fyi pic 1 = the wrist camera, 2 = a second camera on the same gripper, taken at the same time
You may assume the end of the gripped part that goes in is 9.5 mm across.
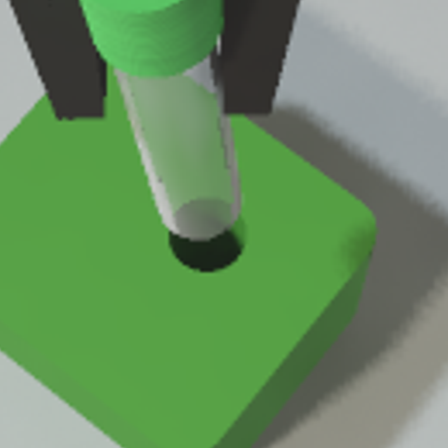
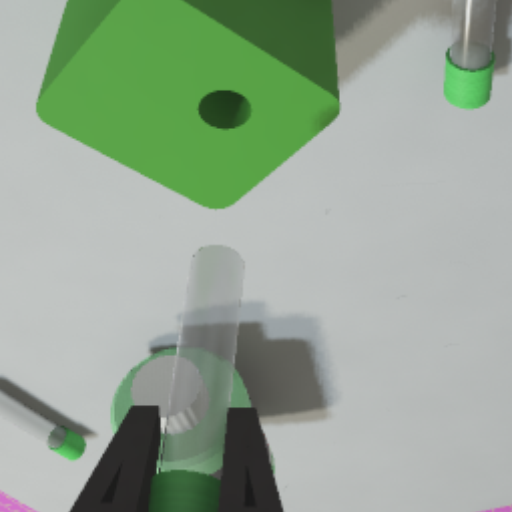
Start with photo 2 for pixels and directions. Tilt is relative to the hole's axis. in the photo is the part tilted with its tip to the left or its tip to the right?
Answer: right
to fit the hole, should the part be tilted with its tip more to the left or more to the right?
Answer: left
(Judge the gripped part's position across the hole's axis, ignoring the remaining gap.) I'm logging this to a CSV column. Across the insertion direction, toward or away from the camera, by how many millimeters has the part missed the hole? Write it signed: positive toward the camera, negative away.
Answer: -7
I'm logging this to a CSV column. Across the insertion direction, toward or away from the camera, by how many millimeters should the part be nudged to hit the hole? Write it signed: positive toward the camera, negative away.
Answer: 7
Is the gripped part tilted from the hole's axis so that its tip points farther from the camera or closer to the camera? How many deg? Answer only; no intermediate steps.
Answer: farther, 1°
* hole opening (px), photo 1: (207,234)
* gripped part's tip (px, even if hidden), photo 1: (200,202)
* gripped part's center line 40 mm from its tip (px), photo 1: (161,36)
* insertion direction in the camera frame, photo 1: [-0.02, 0.29, 0.96]
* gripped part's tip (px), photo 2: (218,260)
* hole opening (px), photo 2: (224,109)
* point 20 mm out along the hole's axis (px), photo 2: (220,186)
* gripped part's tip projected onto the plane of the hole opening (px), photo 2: (225,134)
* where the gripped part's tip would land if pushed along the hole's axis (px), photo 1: (207,282)
